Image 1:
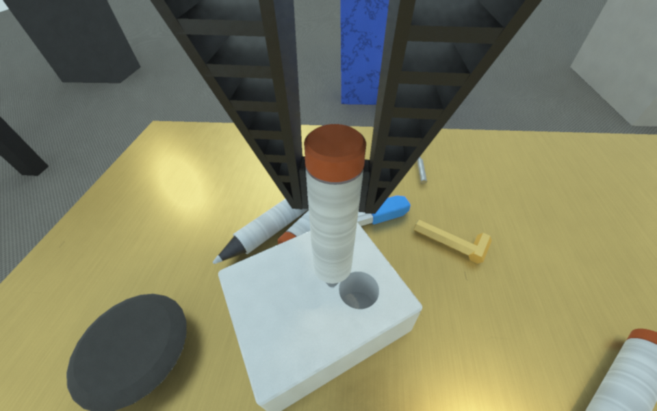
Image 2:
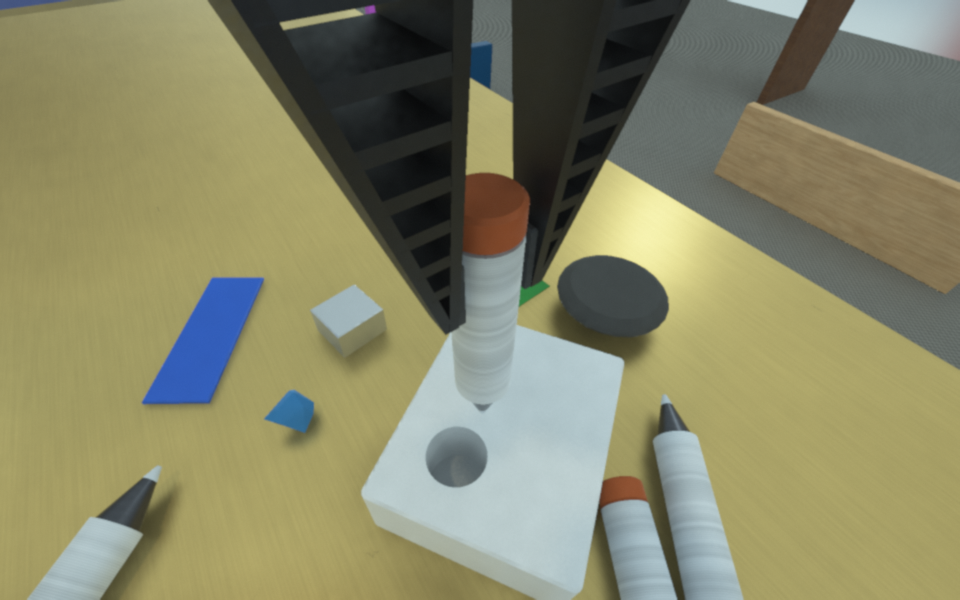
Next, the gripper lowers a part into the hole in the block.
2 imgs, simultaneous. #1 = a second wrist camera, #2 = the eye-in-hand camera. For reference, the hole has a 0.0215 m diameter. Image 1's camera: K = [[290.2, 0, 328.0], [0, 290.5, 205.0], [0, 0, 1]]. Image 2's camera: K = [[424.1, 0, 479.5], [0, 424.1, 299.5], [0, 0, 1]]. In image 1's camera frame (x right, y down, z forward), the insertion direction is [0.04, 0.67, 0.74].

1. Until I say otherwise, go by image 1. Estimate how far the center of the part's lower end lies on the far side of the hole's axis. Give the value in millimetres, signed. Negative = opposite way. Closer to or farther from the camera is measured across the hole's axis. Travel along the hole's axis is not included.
-4

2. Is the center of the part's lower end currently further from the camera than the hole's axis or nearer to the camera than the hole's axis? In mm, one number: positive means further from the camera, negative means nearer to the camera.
-4

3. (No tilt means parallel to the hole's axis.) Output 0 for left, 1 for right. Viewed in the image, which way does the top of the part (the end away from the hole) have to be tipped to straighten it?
0

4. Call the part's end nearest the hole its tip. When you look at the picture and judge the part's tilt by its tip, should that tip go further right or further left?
The tip should go further right.

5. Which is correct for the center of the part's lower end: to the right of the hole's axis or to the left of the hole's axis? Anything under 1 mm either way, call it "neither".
Left

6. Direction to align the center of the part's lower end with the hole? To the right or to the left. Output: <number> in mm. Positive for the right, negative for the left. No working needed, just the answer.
+14
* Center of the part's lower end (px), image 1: [331, 287]
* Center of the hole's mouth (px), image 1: [358, 289]
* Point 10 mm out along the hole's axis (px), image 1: [359, 280]
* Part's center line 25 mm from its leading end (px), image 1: [332, 261]
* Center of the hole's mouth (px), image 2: [456, 455]
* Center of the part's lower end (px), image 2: [482, 411]
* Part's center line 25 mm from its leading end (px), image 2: [482, 372]
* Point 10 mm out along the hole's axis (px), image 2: [456, 442]
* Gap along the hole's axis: 10 mm
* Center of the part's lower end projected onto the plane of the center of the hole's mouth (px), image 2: [481, 424]
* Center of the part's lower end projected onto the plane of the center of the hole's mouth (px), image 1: [332, 295]

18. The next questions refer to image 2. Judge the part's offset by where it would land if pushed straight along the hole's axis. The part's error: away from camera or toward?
Away from the camera.
